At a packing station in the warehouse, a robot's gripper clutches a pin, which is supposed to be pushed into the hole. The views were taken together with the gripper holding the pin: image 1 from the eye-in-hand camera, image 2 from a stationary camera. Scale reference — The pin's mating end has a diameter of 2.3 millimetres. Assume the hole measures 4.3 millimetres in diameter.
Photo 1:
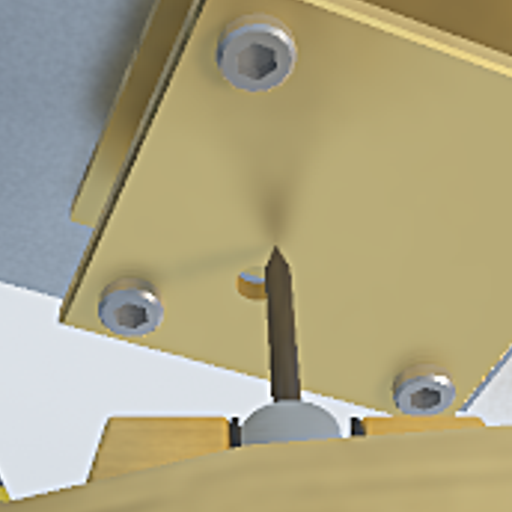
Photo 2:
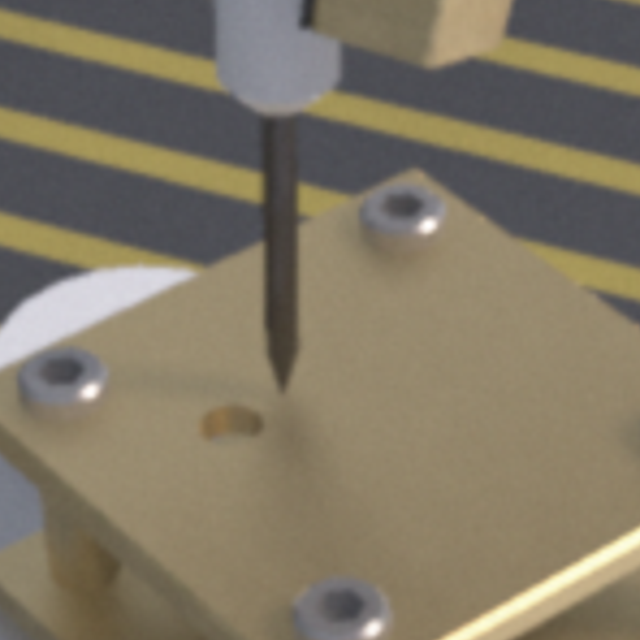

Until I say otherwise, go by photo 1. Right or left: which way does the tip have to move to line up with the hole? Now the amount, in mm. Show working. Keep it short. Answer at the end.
Tip at (275, 247), hole at (259, 283)
Gap along the axis ≈ 0.2 mm
Pushed straight in, it lands at (275, 246)
Its miss has a component of 18.8 px right
Scale that way ≈ 11.08 px/mm
Offset = 18.8 / 11.08 = 1.7 mm
Answer: 1.7 mm left
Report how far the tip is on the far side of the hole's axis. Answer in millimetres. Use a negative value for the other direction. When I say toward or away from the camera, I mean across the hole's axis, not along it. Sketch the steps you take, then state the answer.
Photo 1: tip at (275, 247), hole at (259, 283)
Photo 2: tip at (283, 392), hole at (231, 425)
Let g be the gap along the axis, d the offset away from photo 1's camera, and s the offset to the right in photo 1
s ≈ 1.7 mm
In photo 1 it looks -3.1 mm out along the axis: 0.67 g + 0.74 d - 0.01 s = -3.1
In photo 2 it looks 1.9 mm out along the axis: 0.78 g - 0.54 d - 0.32 s = 1.9
Solving: g = 0.2 mm, d = -4.3 mm
Answer: -4.3
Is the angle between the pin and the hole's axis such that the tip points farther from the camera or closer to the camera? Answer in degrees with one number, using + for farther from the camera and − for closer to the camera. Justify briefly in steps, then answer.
If it were straight, the pin would be seen about 41° from end-on
It's seen about 36° from end-on
Its tail end leans 41 - 36 = 5° closer to the camera, so its tip points farther from the camera
Answer: 5
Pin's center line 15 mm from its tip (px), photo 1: (283, 356)
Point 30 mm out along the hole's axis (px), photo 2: (200, 46)
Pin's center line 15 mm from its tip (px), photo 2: (280, 201)
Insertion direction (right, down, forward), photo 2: [0.01, 0.77, 0.64]
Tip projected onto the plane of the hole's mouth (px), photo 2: (283, 394)
